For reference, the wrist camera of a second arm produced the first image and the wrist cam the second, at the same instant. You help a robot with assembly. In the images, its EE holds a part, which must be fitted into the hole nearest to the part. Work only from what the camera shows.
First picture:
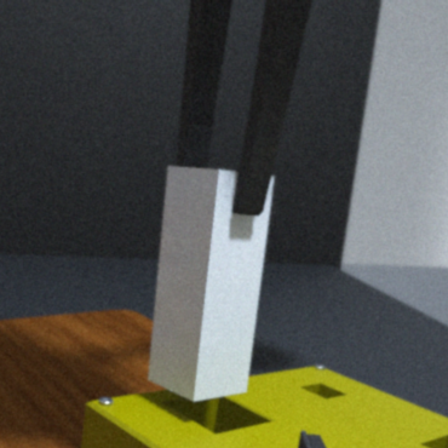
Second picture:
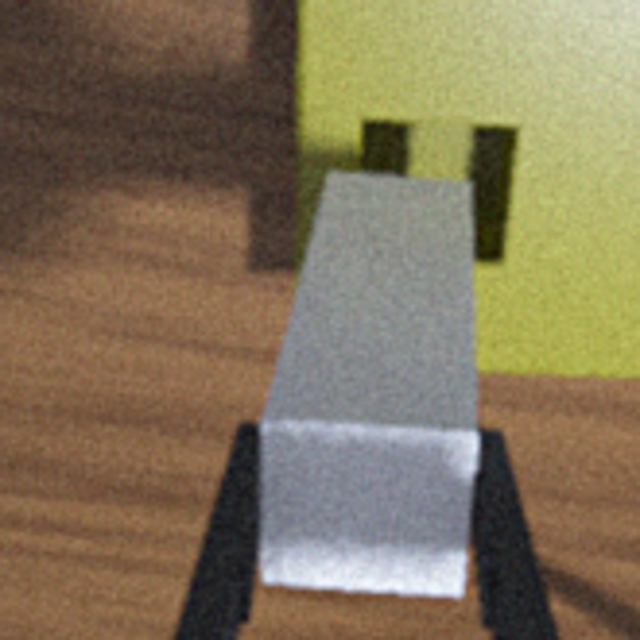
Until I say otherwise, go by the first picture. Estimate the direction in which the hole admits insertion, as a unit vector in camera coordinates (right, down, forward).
[-0.13, 0.96, 0.25]

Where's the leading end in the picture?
[196, 385]

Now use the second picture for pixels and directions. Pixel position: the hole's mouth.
[434, 195]

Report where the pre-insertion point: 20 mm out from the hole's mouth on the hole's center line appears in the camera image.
[437, 237]

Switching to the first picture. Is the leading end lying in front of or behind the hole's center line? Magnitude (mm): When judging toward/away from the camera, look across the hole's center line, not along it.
Behind, 0.8 mm

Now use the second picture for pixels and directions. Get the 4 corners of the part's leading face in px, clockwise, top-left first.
[329, 171], [471, 181], [460, 304], [326, 295]

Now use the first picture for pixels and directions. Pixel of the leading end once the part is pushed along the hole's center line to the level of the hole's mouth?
[193, 406]

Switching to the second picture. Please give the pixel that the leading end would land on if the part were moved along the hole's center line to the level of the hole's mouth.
[396, 221]

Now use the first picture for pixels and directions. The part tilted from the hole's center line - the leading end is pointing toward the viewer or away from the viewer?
Toward

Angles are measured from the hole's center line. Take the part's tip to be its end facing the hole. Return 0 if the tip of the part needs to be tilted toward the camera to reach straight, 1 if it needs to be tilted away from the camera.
1

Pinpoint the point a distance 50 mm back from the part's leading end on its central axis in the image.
[210, 261]

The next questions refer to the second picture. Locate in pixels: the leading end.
[396, 240]

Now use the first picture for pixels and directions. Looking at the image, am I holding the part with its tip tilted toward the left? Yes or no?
No

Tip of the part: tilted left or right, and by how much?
Right by 2°

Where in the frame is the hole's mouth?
[217, 411]

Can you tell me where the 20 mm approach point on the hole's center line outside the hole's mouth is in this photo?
[225, 364]

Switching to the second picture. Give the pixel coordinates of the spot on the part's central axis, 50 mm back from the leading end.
[381, 374]

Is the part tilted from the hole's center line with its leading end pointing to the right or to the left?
Right

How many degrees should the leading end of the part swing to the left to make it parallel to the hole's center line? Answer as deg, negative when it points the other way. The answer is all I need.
3

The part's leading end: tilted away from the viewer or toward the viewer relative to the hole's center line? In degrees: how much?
0°

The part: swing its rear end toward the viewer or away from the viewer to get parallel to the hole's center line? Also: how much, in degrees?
0°
